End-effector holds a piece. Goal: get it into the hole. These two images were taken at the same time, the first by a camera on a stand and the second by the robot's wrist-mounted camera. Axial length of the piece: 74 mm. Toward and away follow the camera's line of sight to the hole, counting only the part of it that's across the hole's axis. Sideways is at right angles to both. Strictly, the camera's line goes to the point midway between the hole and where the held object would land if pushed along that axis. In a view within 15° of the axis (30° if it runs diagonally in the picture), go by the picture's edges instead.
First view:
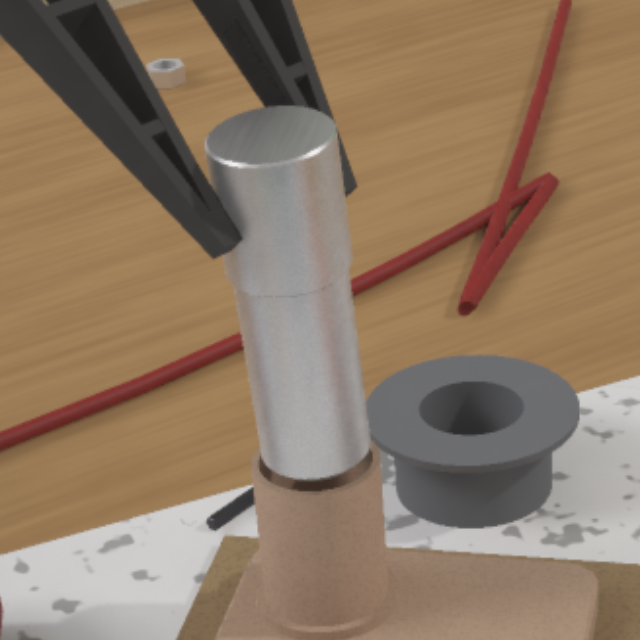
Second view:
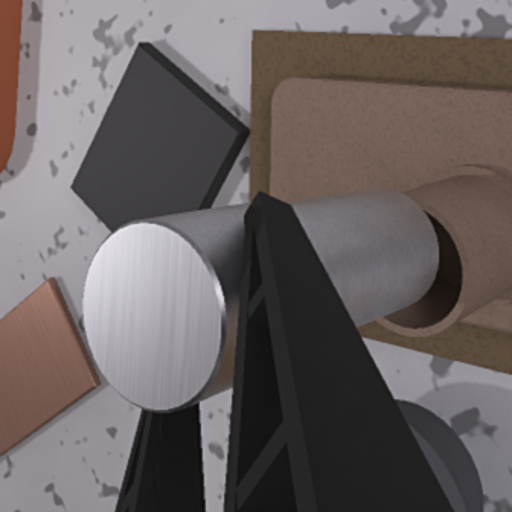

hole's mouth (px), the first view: [315, 460]
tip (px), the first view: [317, 454]
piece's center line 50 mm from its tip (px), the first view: [286, 244]
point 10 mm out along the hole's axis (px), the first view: [312, 419]
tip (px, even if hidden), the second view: [387, 246]
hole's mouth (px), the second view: [405, 265]
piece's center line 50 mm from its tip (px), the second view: [246, 287]
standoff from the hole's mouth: 4.2 mm
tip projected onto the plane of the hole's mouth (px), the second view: [397, 242]
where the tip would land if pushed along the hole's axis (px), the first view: [318, 471]
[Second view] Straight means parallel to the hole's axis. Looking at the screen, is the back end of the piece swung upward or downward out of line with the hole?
upward
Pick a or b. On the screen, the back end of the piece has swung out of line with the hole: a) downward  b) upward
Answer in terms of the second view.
b
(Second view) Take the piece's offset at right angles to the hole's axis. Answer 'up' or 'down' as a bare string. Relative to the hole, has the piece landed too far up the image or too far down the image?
up
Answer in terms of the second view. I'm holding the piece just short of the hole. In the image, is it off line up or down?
up
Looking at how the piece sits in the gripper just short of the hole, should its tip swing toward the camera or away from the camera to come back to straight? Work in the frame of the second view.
Its tip should swing 4° toward the camera.
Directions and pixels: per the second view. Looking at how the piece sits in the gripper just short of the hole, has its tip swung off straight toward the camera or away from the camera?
Its tip has swung 4° away from the camera.
